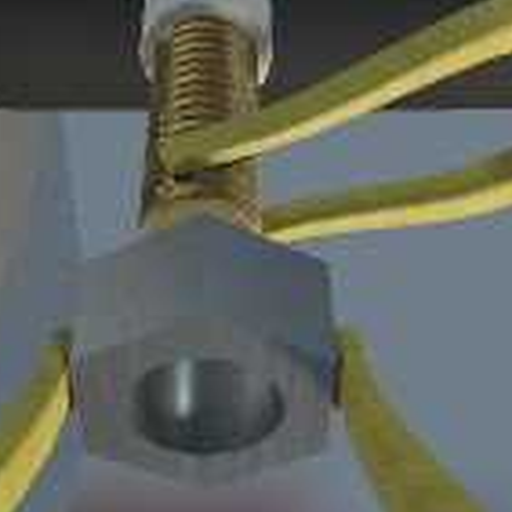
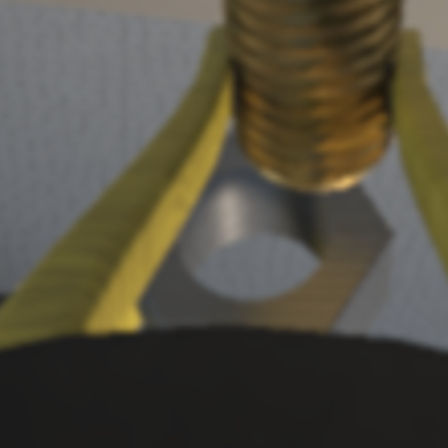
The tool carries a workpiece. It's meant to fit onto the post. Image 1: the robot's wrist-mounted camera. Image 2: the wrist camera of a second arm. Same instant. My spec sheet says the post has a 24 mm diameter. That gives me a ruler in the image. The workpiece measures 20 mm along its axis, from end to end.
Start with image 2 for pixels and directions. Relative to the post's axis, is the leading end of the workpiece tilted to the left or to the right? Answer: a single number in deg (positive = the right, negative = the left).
0.0

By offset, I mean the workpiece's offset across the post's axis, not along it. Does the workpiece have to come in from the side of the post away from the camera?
No

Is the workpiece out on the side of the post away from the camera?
No

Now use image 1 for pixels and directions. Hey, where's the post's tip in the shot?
[200, 247]

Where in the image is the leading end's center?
[207, 309]

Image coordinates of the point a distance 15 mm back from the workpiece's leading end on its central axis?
[205, 381]

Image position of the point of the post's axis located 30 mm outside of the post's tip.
[196, 373]

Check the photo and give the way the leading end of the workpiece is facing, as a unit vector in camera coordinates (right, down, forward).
[-0.03, -0.72, 0.69]

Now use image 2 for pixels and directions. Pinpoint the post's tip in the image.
[315, 125]

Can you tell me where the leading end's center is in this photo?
[254, 229]

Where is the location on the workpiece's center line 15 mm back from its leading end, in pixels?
[258, 279]

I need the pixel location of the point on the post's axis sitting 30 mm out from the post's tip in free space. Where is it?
[316, 239]

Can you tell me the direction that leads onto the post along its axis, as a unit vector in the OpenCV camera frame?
[0.01, -0.72, -0.69]

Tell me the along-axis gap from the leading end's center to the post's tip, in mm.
24.3

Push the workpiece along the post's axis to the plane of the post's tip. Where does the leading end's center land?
[246, 135]

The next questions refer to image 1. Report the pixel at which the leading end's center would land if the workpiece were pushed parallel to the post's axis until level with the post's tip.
[209, 208]
